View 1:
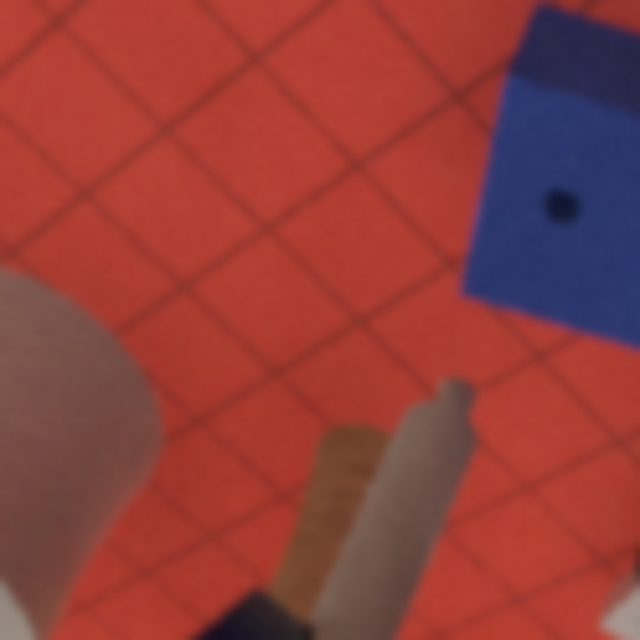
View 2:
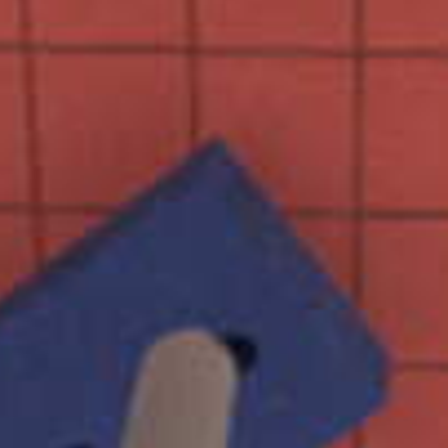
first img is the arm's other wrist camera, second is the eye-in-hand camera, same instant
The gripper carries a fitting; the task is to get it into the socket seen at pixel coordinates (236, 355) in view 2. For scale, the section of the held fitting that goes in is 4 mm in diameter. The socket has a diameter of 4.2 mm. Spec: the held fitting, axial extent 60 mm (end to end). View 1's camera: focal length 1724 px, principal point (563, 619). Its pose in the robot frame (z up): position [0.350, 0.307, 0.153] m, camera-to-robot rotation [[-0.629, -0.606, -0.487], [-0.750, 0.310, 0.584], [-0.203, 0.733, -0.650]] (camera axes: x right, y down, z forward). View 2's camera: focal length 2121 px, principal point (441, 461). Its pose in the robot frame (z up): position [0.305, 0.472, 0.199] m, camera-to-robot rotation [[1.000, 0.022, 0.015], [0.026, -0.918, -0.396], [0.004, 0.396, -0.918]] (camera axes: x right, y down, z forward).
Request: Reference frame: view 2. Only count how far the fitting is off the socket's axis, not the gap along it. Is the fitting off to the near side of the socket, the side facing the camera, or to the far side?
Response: near
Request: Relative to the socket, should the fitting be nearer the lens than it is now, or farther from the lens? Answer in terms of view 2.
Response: Farther
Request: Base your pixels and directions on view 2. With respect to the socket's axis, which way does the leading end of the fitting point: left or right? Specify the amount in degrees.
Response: 2° left
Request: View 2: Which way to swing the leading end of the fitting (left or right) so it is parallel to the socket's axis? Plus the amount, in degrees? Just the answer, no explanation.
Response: 2° right
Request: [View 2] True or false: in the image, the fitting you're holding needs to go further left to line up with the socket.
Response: False
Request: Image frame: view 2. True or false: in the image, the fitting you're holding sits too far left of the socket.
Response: True
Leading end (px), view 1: (458, 391)
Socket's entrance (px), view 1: (561, 207)
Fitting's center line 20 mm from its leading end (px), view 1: (398, 527)
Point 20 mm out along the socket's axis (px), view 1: (519, 325)
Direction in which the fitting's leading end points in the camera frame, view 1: [0.24, -0.72, 0.66]
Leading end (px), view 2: (193, 350)
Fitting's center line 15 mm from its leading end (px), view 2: (180, 413)
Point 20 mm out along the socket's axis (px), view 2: (217, 434)
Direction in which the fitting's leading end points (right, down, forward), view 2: [-0.04, -0.38, 0.92]
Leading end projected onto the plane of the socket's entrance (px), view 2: (218, 266)
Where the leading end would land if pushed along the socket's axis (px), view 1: (509, 255)
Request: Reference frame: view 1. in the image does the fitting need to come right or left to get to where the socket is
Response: right
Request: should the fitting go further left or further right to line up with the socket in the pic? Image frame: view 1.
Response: further right
